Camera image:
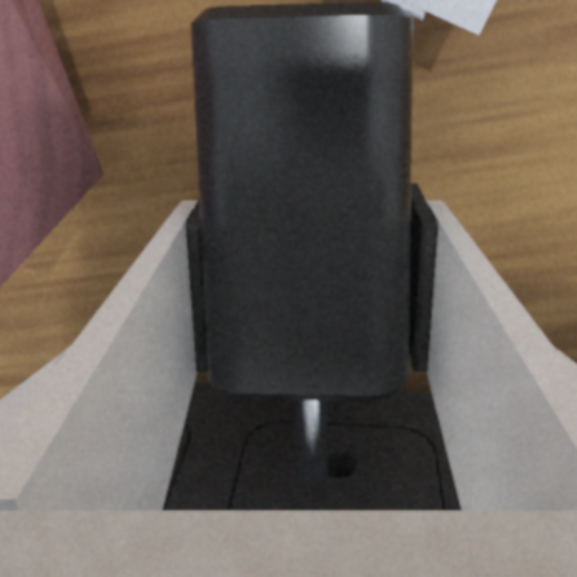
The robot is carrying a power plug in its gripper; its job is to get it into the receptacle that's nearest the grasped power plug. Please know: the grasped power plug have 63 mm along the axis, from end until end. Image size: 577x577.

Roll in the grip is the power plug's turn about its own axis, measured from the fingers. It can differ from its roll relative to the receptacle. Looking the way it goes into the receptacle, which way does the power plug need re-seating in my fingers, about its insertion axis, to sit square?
Counterclockwise

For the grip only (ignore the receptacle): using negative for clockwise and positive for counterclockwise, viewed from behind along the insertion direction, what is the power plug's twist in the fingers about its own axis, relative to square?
-4.2°

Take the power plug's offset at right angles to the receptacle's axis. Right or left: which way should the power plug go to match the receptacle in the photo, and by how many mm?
Right, 3 mm

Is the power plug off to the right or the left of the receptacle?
It's off to the left.

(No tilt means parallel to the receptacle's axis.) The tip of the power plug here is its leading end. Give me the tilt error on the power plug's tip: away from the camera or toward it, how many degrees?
Toward the camera, 9.8°

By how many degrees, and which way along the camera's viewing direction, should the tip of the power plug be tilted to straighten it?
9.8° away from the camera

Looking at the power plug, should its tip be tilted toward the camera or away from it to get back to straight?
away

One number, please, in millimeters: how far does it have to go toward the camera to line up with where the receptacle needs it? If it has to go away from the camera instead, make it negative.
+12 mm

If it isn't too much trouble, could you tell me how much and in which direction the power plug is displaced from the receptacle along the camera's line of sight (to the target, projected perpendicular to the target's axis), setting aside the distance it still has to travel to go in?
12 mm away from the camera
